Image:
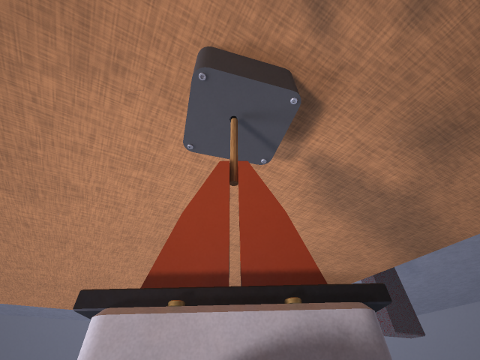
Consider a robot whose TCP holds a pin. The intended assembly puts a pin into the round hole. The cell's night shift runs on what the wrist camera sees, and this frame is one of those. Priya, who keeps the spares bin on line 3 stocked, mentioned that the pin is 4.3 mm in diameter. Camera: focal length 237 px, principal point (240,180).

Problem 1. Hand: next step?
Swing the pin's rear end 3° closer to the camera, pivoting on its tip. Move the pin 0.2 cm farther from the camera. Then guide it straight in.
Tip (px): (234,120)
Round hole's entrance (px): (233,119)
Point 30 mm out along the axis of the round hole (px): (234,150)
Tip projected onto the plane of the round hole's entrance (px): (234,116)
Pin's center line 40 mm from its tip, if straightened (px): (234,166)
